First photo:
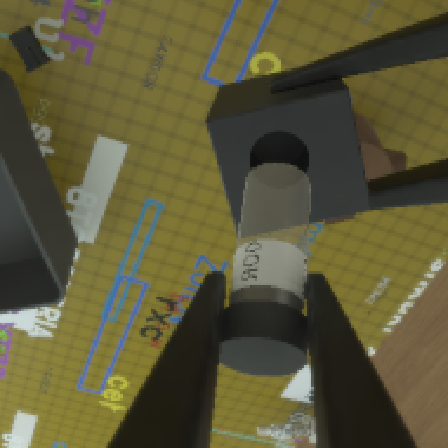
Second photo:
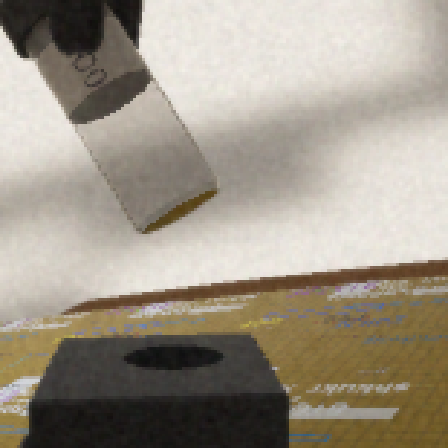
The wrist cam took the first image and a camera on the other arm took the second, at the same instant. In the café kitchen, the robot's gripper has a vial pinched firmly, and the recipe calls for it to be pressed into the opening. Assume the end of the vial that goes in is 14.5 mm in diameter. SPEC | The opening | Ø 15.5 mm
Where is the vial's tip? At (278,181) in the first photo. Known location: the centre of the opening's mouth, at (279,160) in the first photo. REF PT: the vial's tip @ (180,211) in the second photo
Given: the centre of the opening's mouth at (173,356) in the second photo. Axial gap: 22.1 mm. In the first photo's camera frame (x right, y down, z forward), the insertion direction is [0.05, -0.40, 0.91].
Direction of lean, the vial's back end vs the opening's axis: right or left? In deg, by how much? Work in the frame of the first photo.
7 degrees left
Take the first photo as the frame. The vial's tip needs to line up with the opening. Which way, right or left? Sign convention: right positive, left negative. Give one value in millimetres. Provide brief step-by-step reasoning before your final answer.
Leading end at (278,181), opening at (279,160)
Gap along the axis ≈ 22.1 mm
Pushed straight in, it lands at (277,154)
Its miss has a component of 2.1 px left
Scale that way ≈ 3.9 px/mm
Offset = 2.1 / 3.9 = 0.5 mm
So: +0.5
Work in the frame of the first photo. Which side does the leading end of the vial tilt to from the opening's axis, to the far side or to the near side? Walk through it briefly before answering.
If it were straight, the vial would be seen about 19° from end-on
It's seen about 50° from end-on
Its back end leans 50 - 19 = 31° to the far side, so its leading end points to the near side
So: near side
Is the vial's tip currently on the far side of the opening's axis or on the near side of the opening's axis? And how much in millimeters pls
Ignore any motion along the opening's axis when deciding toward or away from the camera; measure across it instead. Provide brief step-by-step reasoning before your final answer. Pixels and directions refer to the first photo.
The first photo: leading end at (278,181), opening at (279,160)
The second photo: leading end at (180,211), opening at (173,356)
Let g be the gap along the axis, d the offset away from the first photo's camera, and s the offset to the right in the first photo
s ≈ -0.5 mm
In the first photo it looks 4.8 mm out along the axis: 0.29 g + 0.96 d + 0.01 s = 4.8
In the second photo it looks 21.5 mm out along the axis: 0.97 g + 0.04 d - 0.24 s = 21.5
Solving: g = 22.1 mm, d = -1.7 mm
So: 1.7 mm to the near side
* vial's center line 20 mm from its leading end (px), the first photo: (271,256)
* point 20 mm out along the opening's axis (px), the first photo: (281,185)
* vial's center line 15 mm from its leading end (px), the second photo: (130,128)
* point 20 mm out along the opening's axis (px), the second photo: (170,226)
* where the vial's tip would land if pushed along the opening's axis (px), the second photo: (184,355)
